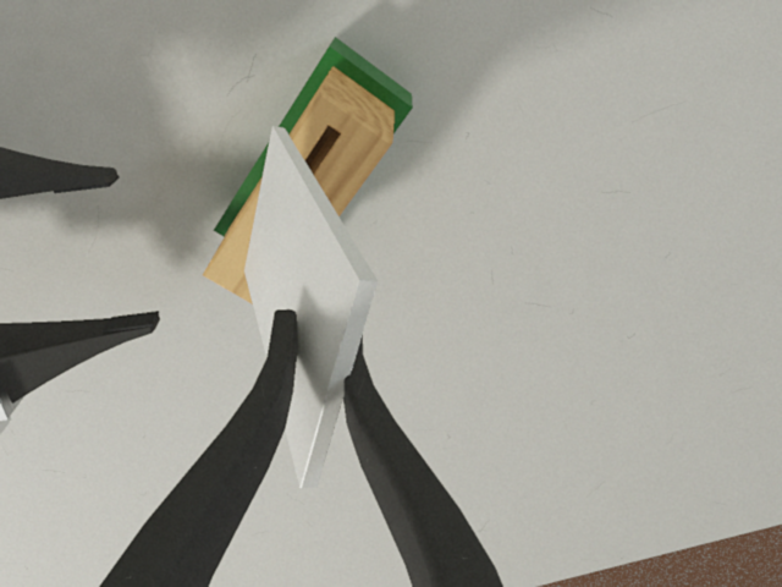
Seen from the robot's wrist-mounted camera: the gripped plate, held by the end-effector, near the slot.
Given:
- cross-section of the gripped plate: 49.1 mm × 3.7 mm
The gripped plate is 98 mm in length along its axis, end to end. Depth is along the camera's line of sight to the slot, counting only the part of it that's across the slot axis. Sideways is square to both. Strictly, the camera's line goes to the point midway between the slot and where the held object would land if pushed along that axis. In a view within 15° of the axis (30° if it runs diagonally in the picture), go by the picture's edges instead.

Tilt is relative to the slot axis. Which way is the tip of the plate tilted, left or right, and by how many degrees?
Left, 17 degrees
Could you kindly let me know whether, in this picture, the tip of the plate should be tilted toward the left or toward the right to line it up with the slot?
The tip should be tilted toward the right.
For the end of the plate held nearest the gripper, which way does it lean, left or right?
right
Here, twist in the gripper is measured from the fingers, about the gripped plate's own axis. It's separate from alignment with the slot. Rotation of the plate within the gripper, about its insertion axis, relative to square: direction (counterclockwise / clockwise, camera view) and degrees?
clockwise, 16°
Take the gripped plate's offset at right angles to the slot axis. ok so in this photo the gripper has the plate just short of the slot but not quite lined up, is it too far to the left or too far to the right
too far to the left
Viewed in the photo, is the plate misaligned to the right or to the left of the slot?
Left
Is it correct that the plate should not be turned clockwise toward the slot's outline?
No
